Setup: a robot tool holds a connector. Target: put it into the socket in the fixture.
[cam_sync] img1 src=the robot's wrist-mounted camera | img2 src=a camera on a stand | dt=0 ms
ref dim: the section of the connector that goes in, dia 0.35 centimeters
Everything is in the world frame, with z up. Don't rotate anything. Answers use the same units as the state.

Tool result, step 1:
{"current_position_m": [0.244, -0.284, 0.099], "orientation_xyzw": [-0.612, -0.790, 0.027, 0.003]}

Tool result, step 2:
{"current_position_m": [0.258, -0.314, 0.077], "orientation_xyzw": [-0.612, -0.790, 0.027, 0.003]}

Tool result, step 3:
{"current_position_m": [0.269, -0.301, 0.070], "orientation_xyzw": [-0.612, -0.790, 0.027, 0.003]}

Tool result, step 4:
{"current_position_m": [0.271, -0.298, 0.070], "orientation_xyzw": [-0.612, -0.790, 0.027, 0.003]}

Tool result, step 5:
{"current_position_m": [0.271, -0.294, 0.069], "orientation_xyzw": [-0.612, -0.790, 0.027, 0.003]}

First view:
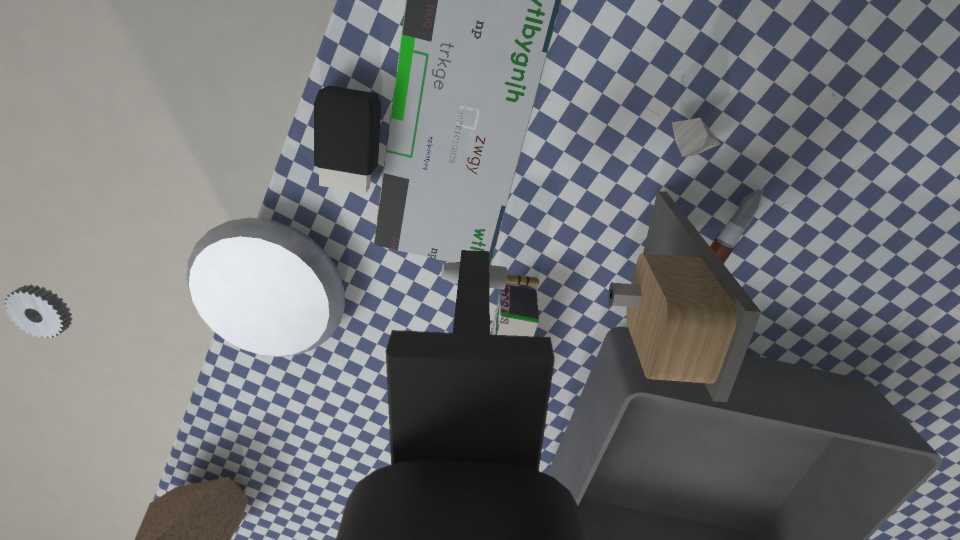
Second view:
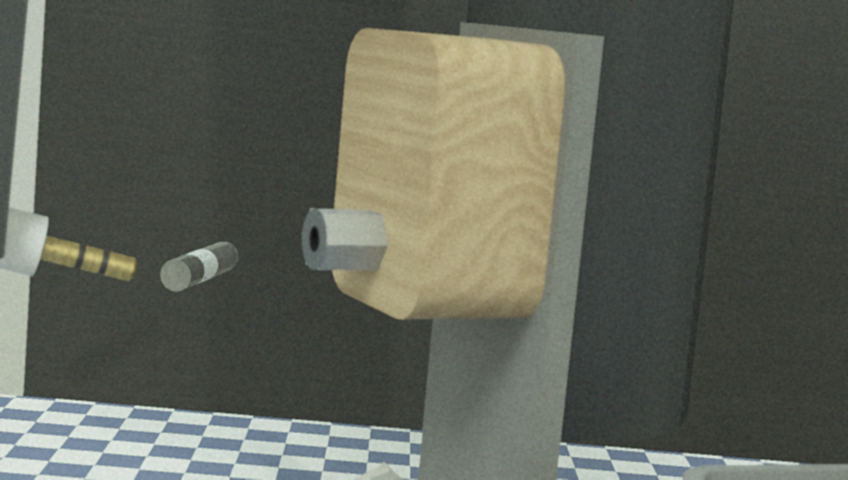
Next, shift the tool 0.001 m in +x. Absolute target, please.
[0.272, -0.294, 0.069]
